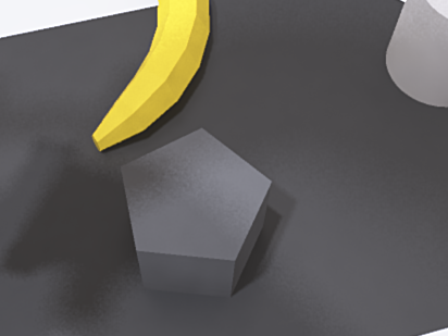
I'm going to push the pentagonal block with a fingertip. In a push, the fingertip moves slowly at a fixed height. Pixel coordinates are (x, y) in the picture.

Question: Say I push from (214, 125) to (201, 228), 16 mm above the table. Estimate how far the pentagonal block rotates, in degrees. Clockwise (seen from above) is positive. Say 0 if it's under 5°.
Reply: 0
